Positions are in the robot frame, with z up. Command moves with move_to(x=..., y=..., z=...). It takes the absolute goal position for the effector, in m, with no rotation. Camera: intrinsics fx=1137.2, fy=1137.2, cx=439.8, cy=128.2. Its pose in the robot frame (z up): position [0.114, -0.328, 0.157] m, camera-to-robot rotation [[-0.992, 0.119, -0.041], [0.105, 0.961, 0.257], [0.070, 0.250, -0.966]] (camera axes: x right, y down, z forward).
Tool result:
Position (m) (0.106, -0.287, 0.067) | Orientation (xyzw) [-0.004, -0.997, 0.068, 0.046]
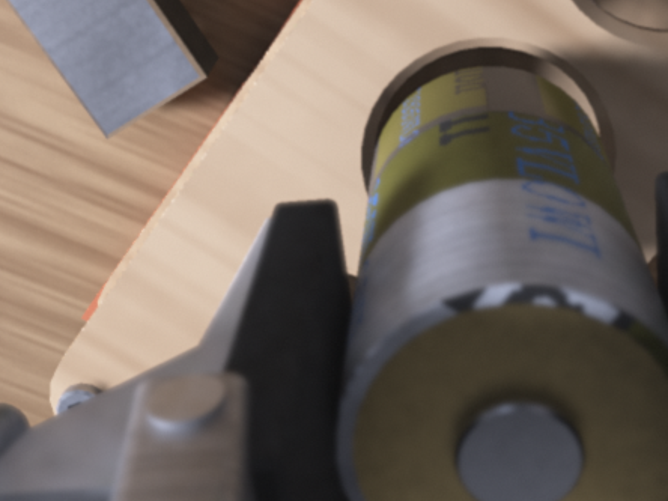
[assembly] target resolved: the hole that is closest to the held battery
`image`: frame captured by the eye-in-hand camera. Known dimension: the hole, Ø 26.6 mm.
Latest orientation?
[-0.004, -0.997, 0.068, 0.046]
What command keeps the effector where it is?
move_to(x=0.106, y=-0.287, z=0.067)
